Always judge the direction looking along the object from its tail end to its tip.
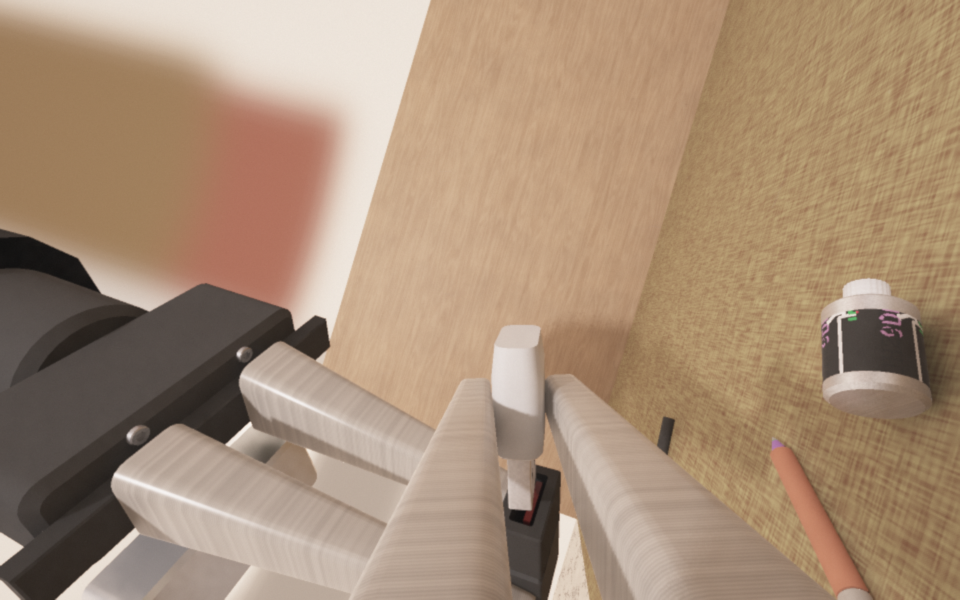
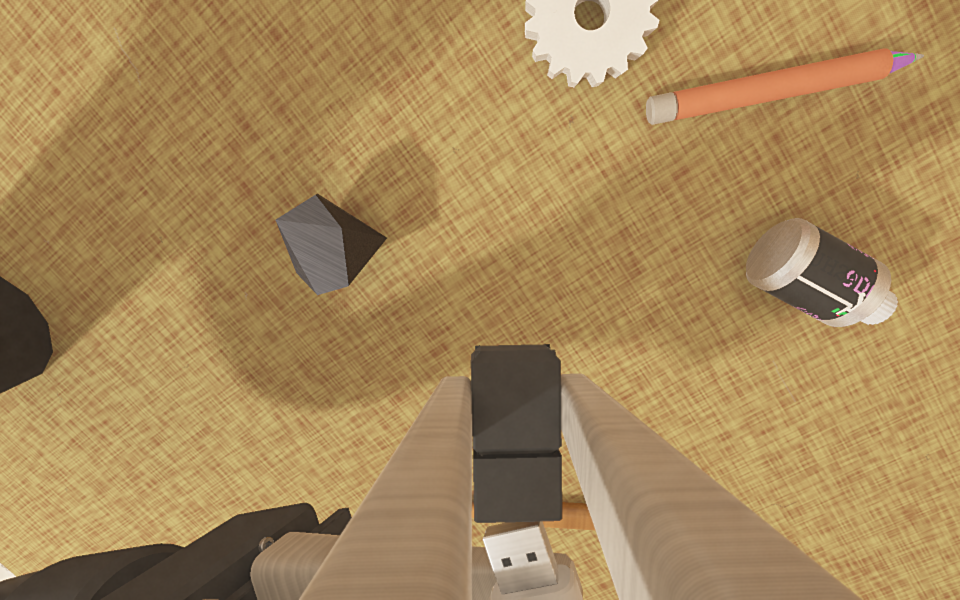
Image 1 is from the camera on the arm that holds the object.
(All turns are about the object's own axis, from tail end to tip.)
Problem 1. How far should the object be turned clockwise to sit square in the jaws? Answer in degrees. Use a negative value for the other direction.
-11
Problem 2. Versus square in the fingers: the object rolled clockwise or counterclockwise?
Clockwise
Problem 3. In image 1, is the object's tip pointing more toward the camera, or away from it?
Away
